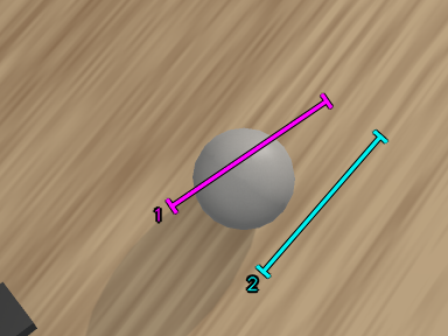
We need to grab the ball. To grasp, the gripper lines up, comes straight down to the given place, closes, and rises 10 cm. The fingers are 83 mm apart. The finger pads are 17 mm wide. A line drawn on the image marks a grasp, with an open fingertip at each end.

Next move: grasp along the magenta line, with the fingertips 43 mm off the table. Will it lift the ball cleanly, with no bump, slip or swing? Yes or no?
No
